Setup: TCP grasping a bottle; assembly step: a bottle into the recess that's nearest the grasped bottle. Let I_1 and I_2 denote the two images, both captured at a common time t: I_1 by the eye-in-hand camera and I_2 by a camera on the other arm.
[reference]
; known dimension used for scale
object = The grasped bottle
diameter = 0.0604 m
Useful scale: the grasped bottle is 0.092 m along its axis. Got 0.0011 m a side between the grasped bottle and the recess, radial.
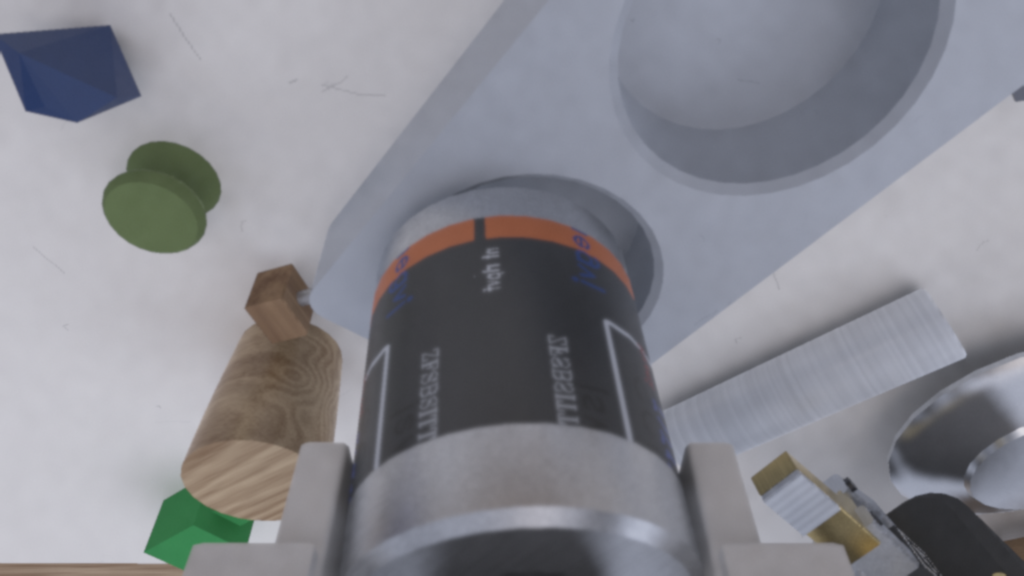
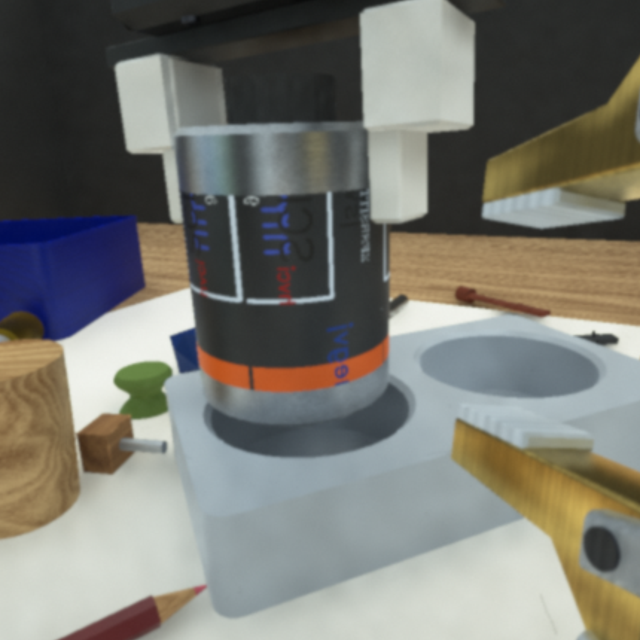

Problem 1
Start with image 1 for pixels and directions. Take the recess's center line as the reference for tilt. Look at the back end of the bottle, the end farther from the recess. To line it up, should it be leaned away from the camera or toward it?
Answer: Toward it

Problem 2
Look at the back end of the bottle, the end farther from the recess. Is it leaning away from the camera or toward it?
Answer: Away

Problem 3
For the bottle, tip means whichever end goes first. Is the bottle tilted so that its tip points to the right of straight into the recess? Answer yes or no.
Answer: no

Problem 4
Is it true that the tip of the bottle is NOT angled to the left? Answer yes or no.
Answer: no

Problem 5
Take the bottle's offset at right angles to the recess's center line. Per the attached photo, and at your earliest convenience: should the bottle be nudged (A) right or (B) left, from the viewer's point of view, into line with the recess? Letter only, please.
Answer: A

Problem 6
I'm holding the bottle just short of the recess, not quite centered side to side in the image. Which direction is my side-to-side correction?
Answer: Rightward.

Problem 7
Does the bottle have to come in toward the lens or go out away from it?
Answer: out

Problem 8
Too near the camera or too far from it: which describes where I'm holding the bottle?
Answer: Too near the camera.
